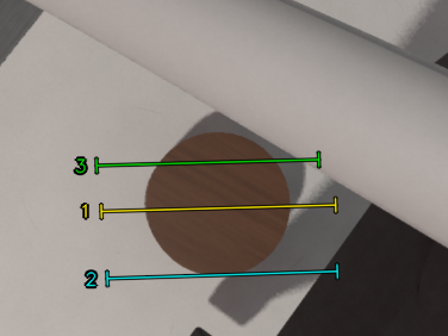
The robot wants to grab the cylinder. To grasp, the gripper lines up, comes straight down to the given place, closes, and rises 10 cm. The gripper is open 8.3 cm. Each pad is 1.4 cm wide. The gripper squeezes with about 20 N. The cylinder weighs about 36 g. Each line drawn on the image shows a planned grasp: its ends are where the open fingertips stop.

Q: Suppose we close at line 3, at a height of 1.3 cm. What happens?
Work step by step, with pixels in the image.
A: Open fingertips: [96, 165] and [318, 159]
Way in: clear.
The fingers overlap it by 1.9 cm from their tips.
Width at the pads: 4.6 cm
Once gripped, the pads press on it about 20° from head-on.
Weight: about 36 g
Center of mass: [212, 203], 1.5 cm horizontally from the middle of where it's gripped
The pads can hold that.
Answer: It's held firmly, and lifts cleanly.
